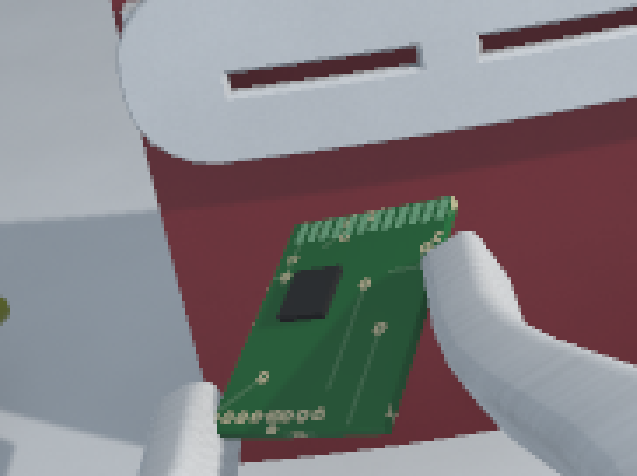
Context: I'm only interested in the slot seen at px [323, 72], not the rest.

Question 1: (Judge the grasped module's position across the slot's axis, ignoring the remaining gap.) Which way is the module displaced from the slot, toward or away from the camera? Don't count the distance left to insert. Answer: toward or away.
away

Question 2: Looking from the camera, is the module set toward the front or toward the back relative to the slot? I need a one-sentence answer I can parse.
It is set toward the back.

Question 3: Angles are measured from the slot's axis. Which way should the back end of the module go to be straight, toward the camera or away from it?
Toward the camera, by 19°.

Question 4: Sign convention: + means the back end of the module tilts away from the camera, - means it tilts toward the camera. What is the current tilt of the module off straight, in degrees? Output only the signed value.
+19

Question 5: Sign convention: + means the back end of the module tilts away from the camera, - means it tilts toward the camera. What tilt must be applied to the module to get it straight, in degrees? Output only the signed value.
-19

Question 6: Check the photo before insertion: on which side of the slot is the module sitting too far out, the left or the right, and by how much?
The right, 5 mm

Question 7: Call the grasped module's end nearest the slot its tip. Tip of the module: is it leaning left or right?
Right.

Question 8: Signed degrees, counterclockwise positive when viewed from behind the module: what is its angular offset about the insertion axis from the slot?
+22
